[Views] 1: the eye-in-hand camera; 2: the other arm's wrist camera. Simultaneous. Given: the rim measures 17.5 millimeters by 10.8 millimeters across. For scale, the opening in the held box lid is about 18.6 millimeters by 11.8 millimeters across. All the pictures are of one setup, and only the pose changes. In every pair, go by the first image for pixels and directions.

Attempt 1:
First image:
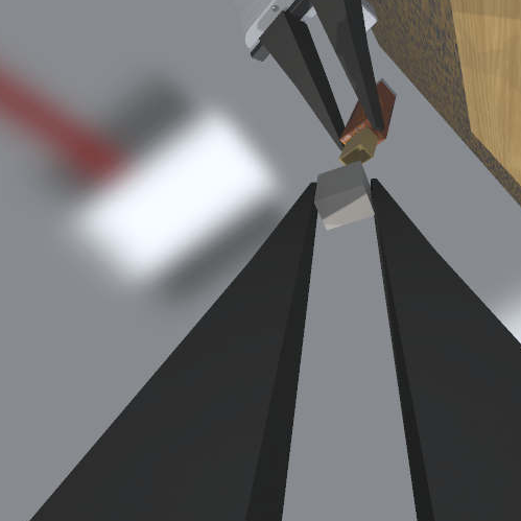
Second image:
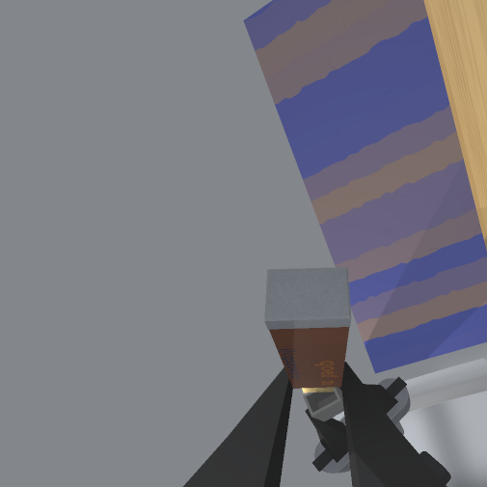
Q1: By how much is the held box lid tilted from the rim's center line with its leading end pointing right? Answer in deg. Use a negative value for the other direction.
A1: -9
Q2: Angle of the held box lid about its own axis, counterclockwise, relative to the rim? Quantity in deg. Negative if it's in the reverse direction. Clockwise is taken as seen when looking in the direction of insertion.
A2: -23
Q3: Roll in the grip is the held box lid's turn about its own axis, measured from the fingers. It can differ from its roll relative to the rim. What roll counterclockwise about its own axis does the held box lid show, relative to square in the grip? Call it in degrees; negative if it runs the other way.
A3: 17

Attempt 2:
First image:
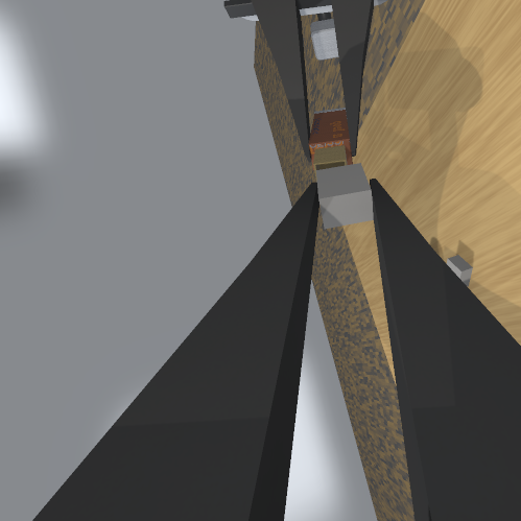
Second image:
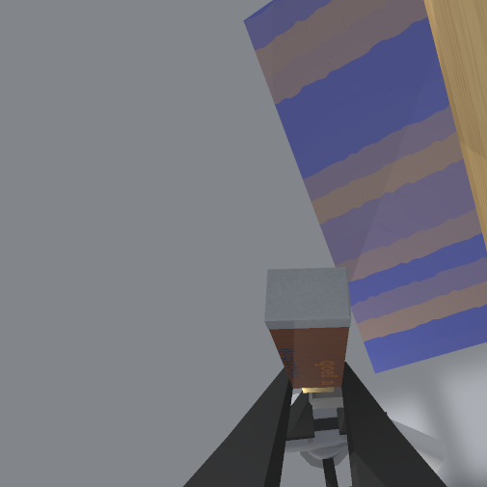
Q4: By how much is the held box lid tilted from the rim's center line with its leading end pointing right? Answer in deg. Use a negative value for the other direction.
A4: -5
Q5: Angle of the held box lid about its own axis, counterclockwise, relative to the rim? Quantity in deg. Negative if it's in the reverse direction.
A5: 0
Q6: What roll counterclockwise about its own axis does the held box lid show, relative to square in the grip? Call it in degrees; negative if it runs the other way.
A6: 4

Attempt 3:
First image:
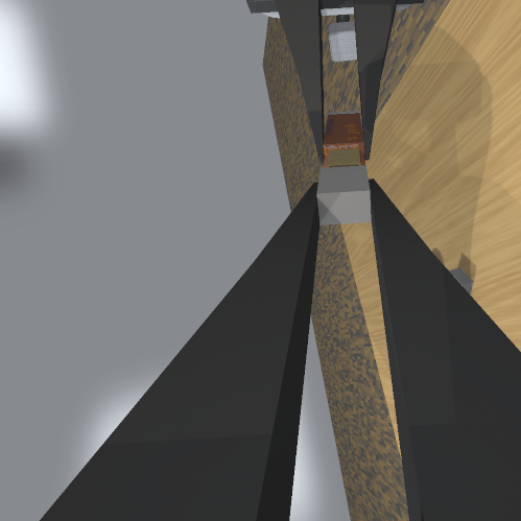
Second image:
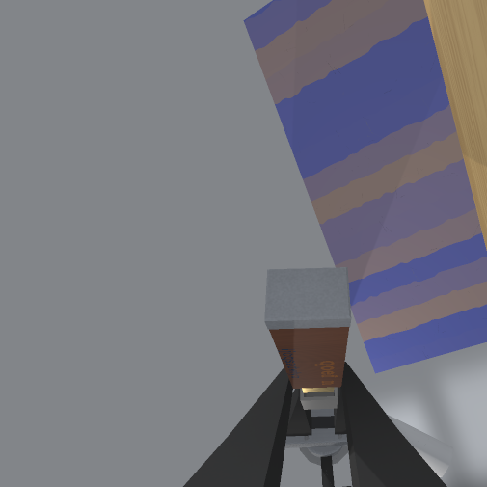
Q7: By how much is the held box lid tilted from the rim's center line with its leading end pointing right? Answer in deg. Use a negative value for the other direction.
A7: 0
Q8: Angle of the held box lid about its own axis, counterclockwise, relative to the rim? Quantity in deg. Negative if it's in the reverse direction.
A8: 0
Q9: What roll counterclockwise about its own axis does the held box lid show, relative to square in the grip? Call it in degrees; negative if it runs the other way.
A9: 0
